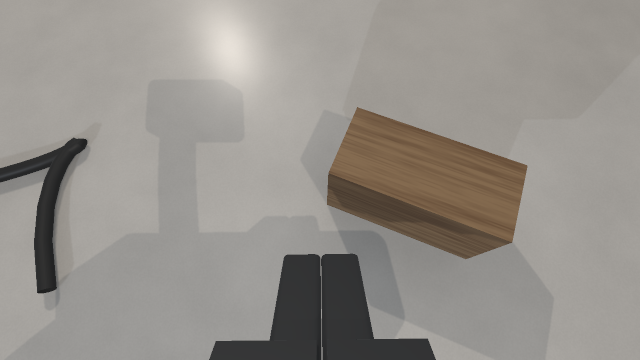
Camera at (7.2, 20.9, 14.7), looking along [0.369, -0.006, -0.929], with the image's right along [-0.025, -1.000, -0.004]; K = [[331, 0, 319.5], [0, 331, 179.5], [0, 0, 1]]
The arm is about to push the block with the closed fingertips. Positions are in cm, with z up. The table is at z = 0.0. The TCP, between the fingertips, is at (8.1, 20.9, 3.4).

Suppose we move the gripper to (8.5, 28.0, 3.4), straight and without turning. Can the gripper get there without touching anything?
Yes

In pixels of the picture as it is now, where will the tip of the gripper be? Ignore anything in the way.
(105, 276)

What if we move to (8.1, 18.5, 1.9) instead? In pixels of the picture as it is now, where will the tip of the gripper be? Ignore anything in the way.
(386, 282)

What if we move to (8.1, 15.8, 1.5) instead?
(455, 281)
